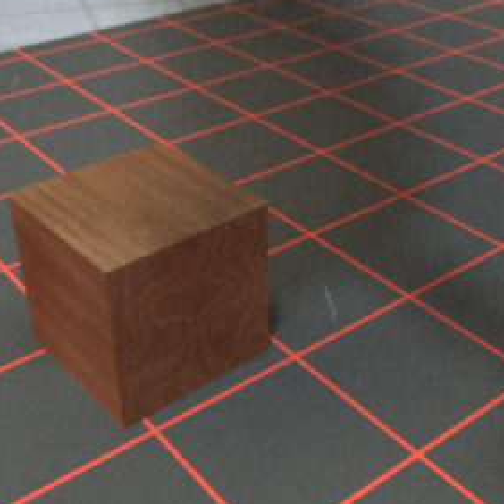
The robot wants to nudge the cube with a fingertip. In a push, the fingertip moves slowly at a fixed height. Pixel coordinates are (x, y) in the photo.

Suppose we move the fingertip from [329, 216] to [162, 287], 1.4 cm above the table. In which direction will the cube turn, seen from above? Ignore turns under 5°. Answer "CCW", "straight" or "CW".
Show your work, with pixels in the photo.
In the photo, it goes mostly left.
The center of mass is at [143, 275]. Projected to the push's height, it's at [145, 295].
The push's line passes through the center of mass.
Pushing left, through the center of mass, slides it with almost no turn.
Answer: straight
